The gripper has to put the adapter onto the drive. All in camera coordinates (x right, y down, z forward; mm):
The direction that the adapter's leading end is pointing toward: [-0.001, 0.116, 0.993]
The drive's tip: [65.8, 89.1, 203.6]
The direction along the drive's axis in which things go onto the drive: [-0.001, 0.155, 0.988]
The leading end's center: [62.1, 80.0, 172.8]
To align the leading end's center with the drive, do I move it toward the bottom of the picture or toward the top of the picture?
down
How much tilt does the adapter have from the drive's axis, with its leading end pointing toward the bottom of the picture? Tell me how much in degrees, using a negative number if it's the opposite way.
-2
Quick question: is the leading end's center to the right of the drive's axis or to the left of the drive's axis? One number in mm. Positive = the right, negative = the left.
-3.8
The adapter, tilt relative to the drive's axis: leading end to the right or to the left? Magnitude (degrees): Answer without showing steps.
0°
